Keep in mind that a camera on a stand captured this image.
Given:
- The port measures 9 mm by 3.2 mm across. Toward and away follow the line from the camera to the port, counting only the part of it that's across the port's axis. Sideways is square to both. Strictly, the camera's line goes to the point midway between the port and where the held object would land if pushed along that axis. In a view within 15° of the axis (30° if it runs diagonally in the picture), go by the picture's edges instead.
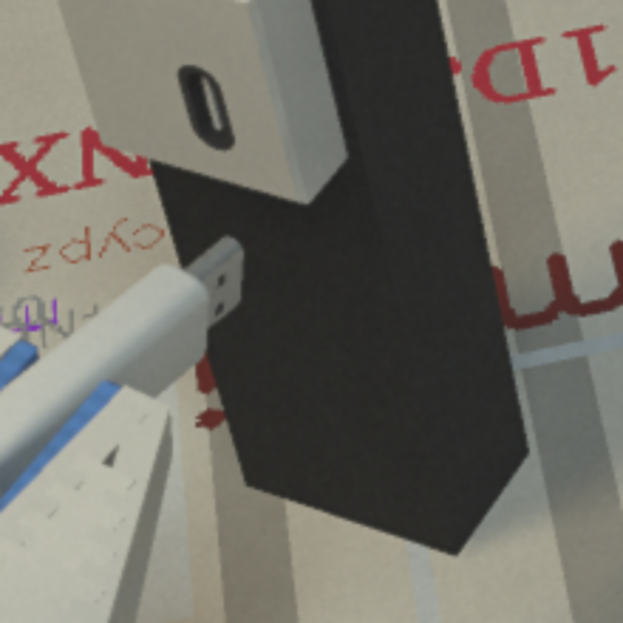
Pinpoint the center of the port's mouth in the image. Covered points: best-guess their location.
(206, 108)
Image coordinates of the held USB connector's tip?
(232, 269)
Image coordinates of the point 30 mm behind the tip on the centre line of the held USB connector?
(8, 452)
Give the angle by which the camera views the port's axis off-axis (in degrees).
56°
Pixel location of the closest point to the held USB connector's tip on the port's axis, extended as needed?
(110, 213)
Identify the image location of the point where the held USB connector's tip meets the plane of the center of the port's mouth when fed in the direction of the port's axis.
(324, 160)
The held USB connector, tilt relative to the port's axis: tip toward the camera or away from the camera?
Away
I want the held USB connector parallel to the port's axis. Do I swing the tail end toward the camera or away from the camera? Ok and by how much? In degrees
Away, 4°
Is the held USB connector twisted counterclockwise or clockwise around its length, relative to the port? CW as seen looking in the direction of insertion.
Clockwise
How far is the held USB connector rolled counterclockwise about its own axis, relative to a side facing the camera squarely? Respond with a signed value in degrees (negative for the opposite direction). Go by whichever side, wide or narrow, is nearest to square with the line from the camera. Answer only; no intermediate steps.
32
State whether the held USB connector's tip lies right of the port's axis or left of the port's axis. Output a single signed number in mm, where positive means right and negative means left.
12
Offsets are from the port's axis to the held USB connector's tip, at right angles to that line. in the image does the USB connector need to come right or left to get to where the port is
left
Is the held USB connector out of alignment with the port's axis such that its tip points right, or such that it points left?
Right
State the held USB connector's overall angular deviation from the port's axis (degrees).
10°
